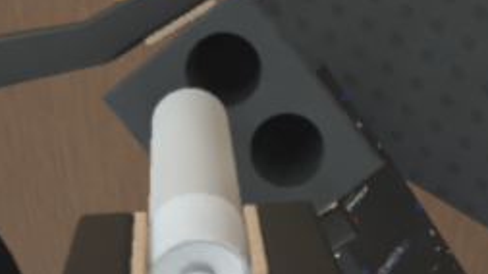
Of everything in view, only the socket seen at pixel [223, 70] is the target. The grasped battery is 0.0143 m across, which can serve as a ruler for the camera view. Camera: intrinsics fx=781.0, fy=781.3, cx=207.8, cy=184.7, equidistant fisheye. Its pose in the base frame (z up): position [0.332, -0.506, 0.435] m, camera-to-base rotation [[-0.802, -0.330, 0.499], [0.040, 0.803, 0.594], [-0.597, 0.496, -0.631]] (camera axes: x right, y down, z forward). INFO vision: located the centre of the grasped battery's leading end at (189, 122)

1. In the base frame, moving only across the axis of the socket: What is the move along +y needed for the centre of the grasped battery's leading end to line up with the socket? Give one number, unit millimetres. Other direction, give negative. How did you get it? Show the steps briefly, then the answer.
Move right ≈ 6.3 mm, along [-0.83, 0.02, -0.56]
Move down in the image ≈ -9.8 mm, along [-0.21, 0.91, 0.35]
y: 6.3 × 0.02 + -9.8 × 0.91 = -8.8 mm
Answer: -8.8
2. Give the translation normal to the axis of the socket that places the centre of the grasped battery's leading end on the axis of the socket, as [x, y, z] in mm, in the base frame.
[-3.2, -8.8, -6.9]
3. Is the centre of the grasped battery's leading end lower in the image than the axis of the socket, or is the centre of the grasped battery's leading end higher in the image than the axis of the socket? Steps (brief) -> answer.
Tip at (189, 122), socket at (223, 70)
Gap along the axis ≈ 2.2 mm
Pushed straight in, it lands at (190, 120)
Its miss has a component of 50.4 px down in the image
Scale that way ≈ 5.16 px/mm
Offset = 50.4 / 5.16 = 9.8 mm
Answer: Lower
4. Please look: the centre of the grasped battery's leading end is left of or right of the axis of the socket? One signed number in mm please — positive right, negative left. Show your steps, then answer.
Tip at (189, 122), socket at (223, 70)
Gap along the axis ≈ 2.2 mm
Pushed straight in, it lands at (190, 120)
Its miss has a component of 32.7 px left
Scale that way ≈ 5.19 px/mm
Offset = 32.7 / 5.19 = 6.3 mm
Answer: -6.3
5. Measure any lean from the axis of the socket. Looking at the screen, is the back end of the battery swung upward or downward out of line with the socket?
downward
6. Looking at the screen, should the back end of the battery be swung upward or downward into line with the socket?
upward
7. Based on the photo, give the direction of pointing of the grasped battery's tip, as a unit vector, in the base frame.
[0.63, 0.11, -0.77]
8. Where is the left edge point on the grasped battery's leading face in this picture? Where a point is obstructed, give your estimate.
(152, 123)
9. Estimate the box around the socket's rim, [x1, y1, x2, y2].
[185, 31, 262, 108]
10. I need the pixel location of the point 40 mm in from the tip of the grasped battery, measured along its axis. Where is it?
(197, 240)
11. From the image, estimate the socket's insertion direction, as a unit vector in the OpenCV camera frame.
[0.05, -0.22, 0.97]
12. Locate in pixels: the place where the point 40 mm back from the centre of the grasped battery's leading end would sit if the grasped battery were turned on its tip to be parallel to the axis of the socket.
(168, 161)
